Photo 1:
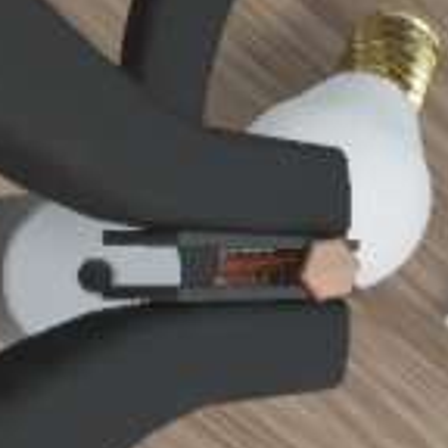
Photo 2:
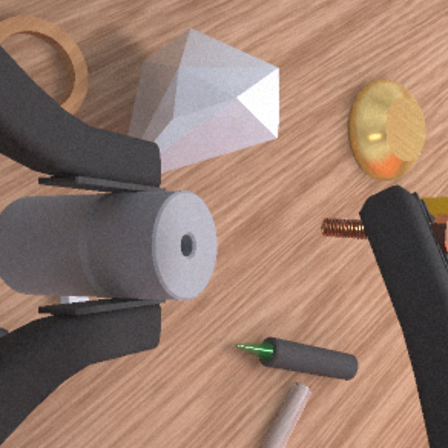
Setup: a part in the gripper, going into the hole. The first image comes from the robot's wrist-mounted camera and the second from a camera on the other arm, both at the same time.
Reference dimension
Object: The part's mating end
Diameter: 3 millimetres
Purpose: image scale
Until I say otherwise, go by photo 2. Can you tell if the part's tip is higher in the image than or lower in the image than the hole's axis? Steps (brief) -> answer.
Tip at [324, 227], hole at [188, 245]
Gap along the axis ≈ 23.9 mm
Pushed straight in, it lands at [187, 228]
Its miss has a component of 16.9 px up in the image
Scale that way ≈ 6.23 px/mm
Offset = 16.9 / 6.23 = 2.7 mm
Answer: Higher

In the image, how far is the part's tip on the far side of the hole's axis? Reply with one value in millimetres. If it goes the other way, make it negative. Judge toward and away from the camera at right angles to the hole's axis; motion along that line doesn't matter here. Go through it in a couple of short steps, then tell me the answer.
Photo 2: tip at [324, 227], hole at [188, 245]
Photo 1: tip at [234, 267], hole at [97, 275]
Let g be the gap along the axis, d the offset away from photo 2's camera, and s the offset downward in photo 2
s ≈ -2.7 mm
In photo 2 it looks 19.4 mm out along the axis: 0.82 g + 0.57 d + 0.01 s = 19.4
In photo 1 it looks -1.0 mm across the axis (down is positive): 0.98 d + 0.22 s = -1.0
Solving: g = 24.0 mm, d = -0.4 mm
Answer: -0.4
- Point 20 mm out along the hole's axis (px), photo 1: [186, 277]
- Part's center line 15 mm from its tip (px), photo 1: [310, 268]
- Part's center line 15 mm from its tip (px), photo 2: [424, 232]
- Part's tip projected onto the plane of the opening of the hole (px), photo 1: [123, 266]
